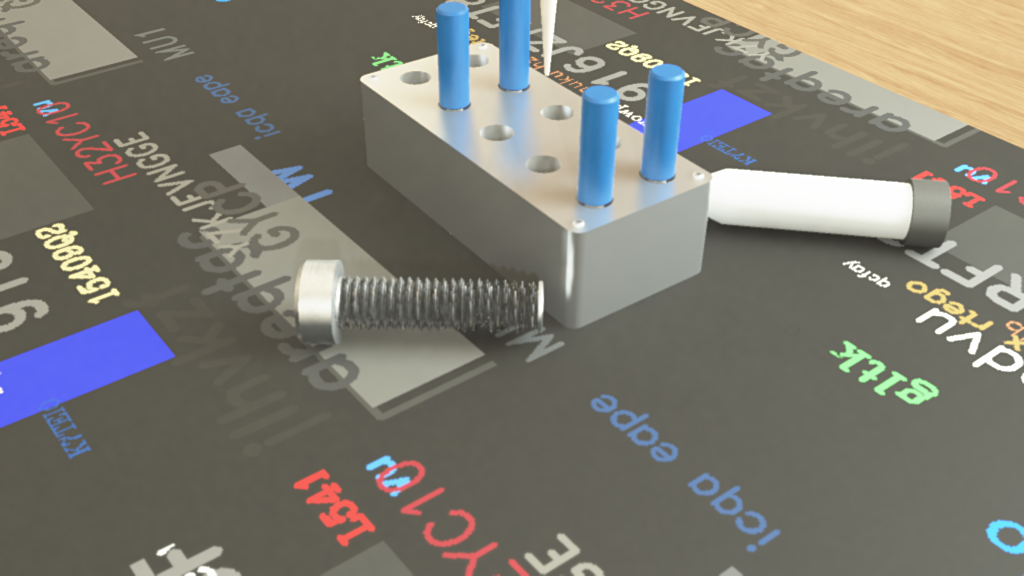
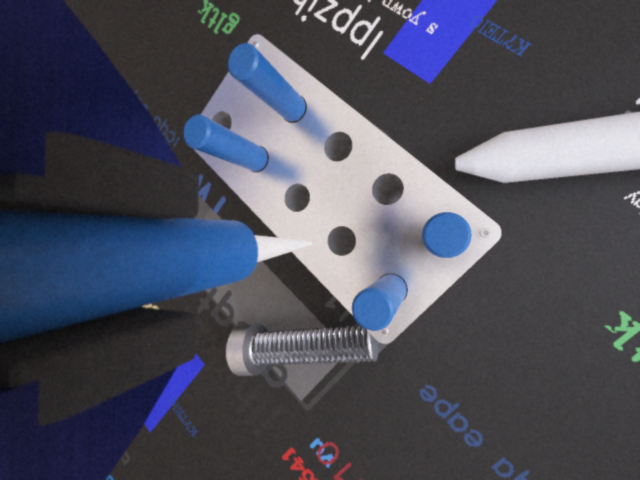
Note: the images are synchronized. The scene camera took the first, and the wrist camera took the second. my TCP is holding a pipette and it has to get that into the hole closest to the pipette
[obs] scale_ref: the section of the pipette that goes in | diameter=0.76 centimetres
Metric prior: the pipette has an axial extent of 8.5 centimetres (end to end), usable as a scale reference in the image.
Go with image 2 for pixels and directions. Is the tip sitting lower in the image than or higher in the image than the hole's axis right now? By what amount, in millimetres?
lower, 0.8 mm

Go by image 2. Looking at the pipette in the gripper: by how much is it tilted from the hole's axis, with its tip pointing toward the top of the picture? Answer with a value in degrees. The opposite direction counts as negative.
2
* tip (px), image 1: (546, 74)
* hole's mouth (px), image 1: (543, 164)
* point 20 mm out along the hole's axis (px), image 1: (544, 118)
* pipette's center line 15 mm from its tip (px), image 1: (547, 37)
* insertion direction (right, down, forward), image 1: [-0.01, 0.81, 0.59]
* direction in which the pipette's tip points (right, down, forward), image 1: [0.00, 0.79, 0.62]
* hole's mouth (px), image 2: (341, 240)
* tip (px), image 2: (310, 243)
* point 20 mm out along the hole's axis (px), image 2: (327, 240)
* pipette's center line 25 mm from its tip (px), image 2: (274, 246)
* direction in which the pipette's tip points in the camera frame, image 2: [0.35, -0.03, 0.94]
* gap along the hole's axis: 38.5 mm
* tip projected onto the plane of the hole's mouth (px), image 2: (342, 242)
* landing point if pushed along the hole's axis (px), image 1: (544, 165)

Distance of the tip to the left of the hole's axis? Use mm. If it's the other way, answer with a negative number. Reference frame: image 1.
-0.3
